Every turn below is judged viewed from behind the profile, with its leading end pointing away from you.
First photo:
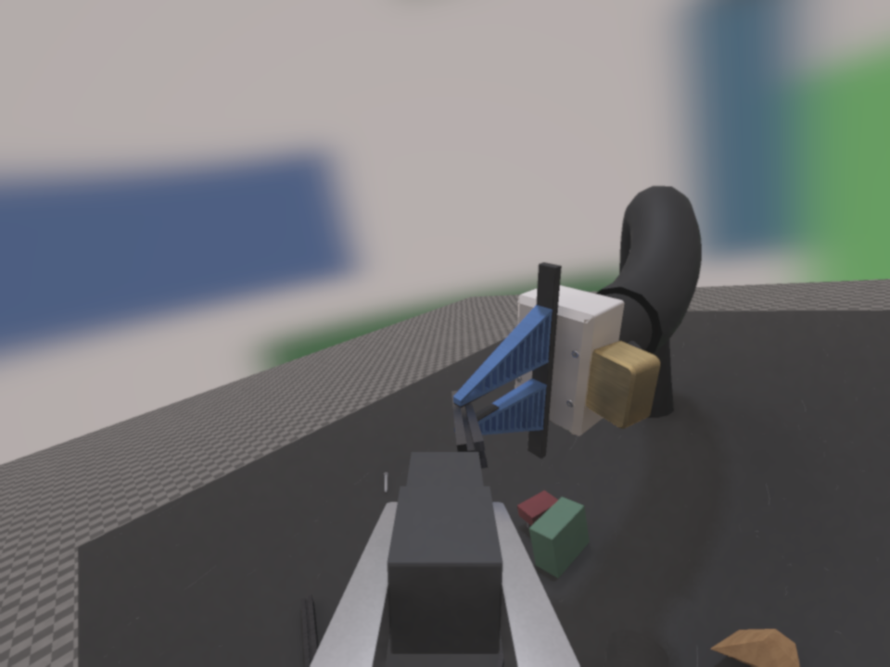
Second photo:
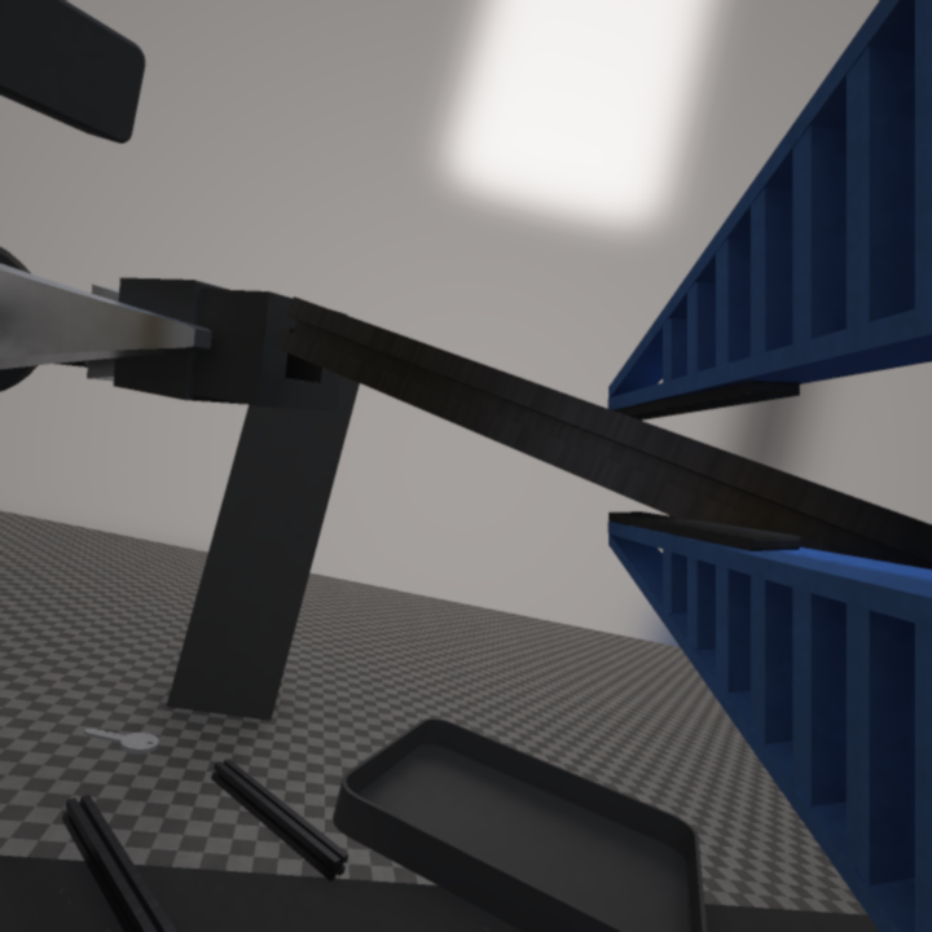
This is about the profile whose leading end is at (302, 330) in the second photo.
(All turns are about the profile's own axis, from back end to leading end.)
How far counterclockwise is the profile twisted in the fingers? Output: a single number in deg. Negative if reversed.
-7
